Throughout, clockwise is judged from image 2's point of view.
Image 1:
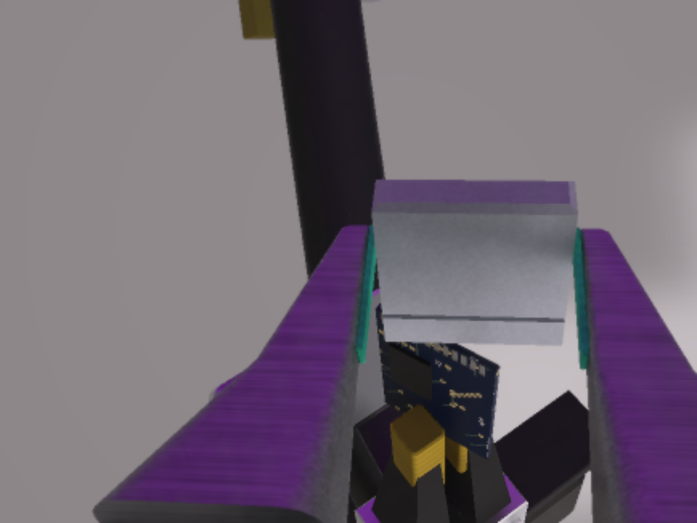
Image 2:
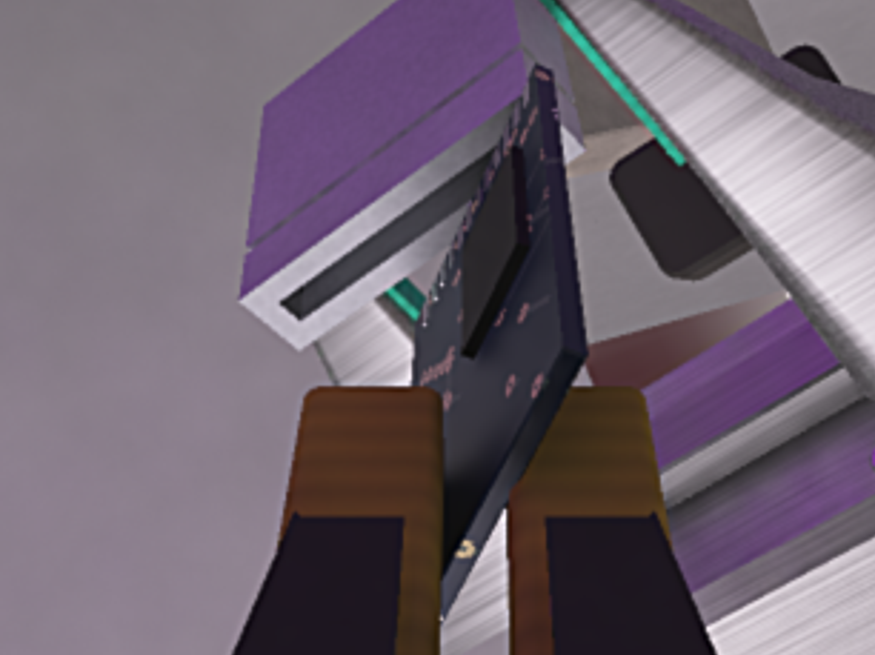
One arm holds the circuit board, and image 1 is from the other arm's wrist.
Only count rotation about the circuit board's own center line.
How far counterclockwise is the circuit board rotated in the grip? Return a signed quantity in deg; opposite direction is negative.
-22
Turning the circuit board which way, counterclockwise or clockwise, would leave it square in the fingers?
Counterclockwise
